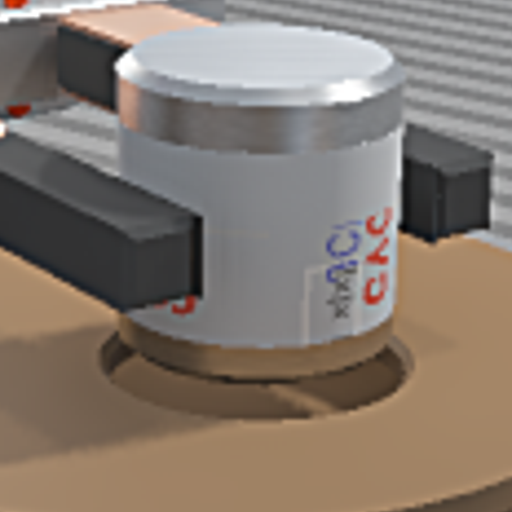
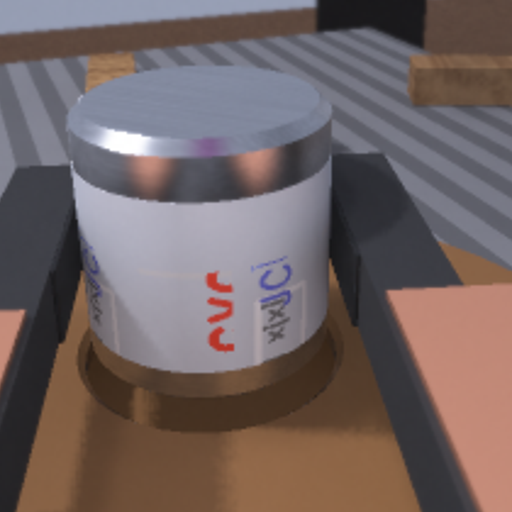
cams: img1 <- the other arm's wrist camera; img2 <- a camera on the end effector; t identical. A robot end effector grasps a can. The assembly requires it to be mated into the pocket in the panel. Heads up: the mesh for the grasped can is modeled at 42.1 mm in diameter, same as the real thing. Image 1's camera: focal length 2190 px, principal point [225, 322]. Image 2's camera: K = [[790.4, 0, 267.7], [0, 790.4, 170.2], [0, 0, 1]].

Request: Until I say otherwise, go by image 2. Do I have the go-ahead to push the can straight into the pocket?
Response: Yes. It's lined up and straight, so guide it straight in.
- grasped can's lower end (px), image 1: [254, 337]
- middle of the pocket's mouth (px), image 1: [256, 357]
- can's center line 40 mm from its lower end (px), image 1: [260, 83]
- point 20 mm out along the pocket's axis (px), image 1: [259, 233]
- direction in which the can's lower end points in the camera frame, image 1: [-0.02, 0.93, 0.36]
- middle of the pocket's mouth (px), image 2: [211, 341]
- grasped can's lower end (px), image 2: [210, 330]
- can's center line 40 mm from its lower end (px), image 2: [201, 122]
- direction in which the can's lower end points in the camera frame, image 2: [0.01, 0.92, 0.39]
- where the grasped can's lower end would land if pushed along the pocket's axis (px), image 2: [211, 344]
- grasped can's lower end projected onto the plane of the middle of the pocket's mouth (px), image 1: [253, 355]
